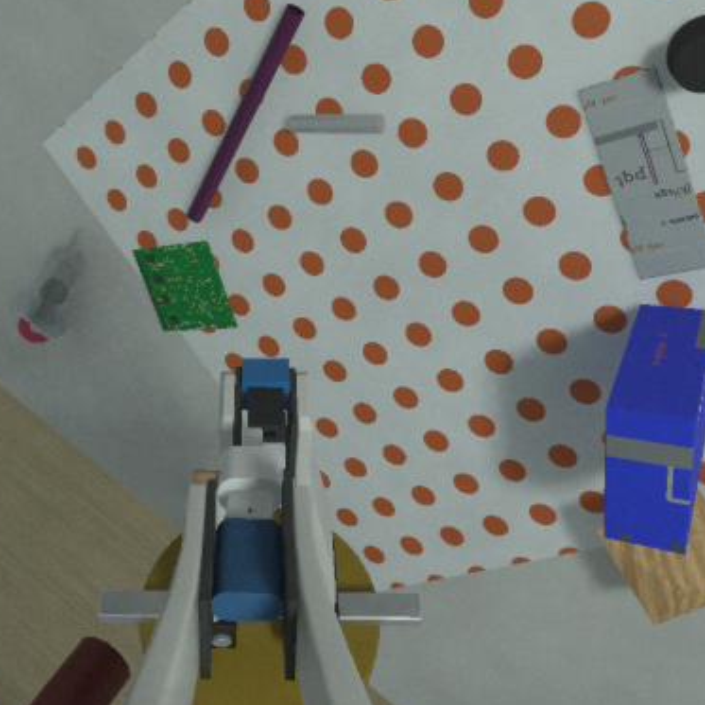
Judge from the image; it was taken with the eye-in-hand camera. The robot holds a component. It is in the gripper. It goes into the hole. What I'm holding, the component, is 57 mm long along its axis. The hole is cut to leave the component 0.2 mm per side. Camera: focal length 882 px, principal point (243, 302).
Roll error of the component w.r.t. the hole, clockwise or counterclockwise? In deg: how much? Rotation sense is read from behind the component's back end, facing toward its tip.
Unclear from this view: somewhere between 7 deg clockwise and 22 deg counterclockwise. A closer look or another angle would help.
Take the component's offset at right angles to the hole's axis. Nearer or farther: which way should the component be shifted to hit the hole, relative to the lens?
Farther
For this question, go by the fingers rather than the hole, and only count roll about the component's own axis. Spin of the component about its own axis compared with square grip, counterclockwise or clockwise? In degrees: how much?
Unclear from this view: probably between 18 deg clockwise and 12 deg counterclockwise. A closer look or another angle would help.
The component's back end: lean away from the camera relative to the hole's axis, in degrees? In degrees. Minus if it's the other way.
-9
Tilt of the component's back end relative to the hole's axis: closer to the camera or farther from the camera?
Closer
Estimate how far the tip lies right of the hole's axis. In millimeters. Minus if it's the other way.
-3.1
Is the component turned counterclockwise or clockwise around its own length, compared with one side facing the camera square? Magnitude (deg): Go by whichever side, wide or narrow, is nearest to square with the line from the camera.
Hard to tell from this view: probably between 20 deg clockwise and 9 deg counterclockwise. A closer look or another angle would help.
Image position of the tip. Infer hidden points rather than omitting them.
(252, 430)
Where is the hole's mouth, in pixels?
(266, 434)
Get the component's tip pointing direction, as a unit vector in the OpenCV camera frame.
[0.02, -0.38, 0.92]
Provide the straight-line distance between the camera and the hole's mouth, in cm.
20.3 cm
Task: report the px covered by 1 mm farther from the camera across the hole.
3.4
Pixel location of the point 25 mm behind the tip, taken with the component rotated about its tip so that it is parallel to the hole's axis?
(252, 510)
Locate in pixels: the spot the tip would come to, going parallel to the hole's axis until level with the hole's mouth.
(252, 428)
